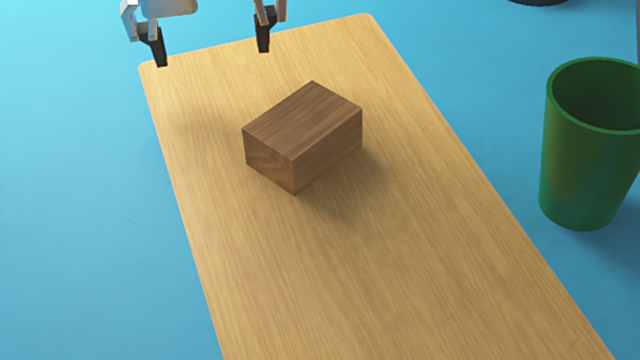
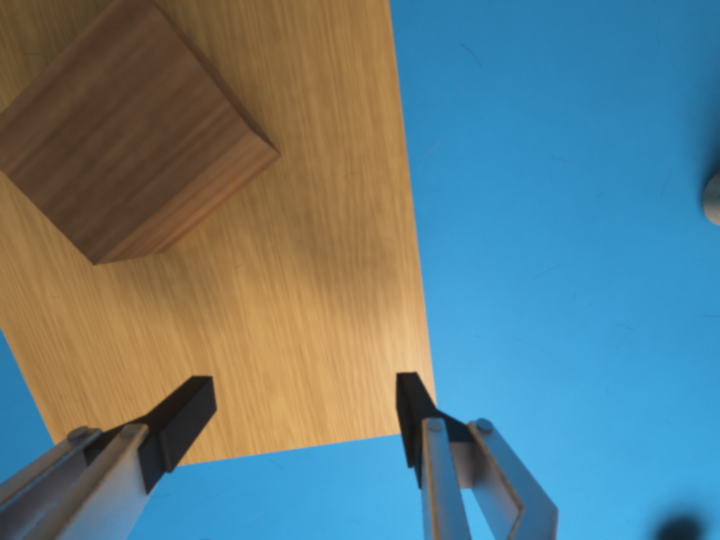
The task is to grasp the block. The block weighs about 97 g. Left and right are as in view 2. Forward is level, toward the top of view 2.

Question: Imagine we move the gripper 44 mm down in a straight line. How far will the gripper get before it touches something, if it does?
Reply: About 36 mm
